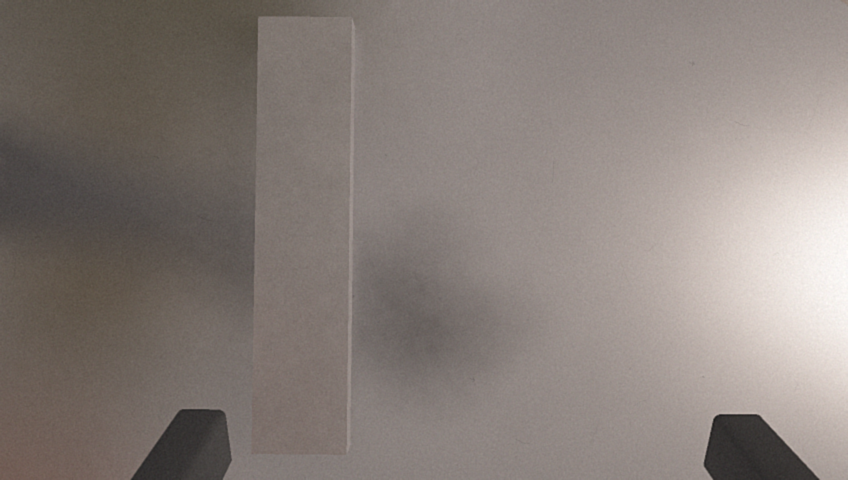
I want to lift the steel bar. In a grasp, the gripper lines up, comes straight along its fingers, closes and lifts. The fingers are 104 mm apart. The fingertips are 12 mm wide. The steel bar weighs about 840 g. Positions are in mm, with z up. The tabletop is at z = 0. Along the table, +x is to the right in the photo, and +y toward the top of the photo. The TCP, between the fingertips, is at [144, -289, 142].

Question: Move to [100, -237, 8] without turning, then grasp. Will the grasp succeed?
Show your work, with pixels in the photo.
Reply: Open fingertips: [241, 227] and [461, 229]
Their height above the table: 8 mm
Way in: clear.
The fingers overlap it by 7 mm from their tips.
Width at the pads: 43 mm
Once gripped, the pads press on it head-on.
Weight: about 840 g
Center of mass: [305, 234]
The pads can hold that.
Answer: Yes
